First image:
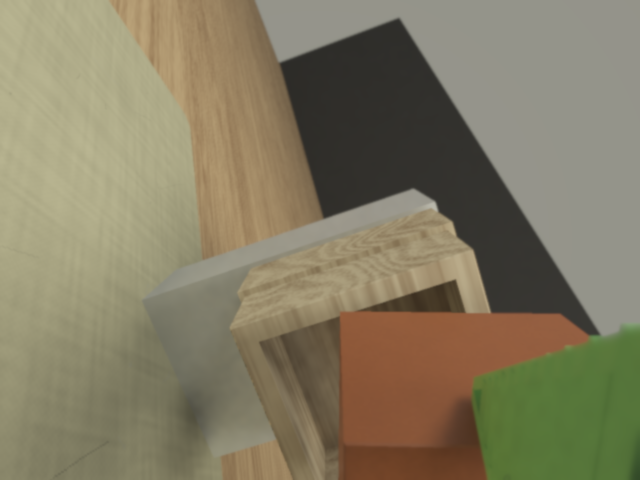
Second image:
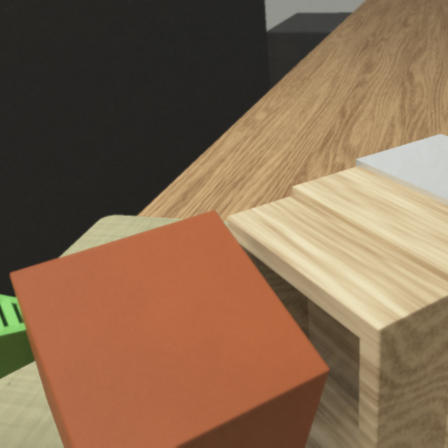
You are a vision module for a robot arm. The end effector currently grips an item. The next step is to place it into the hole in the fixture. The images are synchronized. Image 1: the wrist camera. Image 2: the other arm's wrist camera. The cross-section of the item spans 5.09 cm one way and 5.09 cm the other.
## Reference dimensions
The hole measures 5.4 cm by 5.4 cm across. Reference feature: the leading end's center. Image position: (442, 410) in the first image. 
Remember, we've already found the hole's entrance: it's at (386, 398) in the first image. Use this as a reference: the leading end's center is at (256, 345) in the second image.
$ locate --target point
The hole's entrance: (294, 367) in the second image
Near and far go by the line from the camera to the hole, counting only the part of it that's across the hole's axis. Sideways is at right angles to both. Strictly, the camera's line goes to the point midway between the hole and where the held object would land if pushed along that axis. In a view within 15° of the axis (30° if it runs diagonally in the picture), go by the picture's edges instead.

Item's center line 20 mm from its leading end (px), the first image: (465, 467)
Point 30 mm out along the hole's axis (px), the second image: (194, 416)
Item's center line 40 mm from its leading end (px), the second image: (99, 416)
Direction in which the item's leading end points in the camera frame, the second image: [0.84, -0.28, 0.47]
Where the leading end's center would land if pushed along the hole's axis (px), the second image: (293, 329)
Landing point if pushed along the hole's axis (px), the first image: (432, 385)
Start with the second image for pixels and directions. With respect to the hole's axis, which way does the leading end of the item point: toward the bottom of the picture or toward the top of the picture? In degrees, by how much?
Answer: 0°
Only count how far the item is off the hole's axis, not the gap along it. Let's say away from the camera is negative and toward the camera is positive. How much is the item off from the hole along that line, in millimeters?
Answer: +9 mm
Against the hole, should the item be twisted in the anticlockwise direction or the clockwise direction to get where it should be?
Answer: anticlockwise
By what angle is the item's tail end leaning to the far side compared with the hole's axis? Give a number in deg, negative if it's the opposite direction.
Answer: 1
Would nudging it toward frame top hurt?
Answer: Yes
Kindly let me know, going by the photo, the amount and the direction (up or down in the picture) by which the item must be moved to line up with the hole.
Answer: Down, 9 mm
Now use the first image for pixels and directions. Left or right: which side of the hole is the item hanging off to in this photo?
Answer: right
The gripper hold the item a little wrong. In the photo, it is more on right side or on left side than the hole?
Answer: Right side
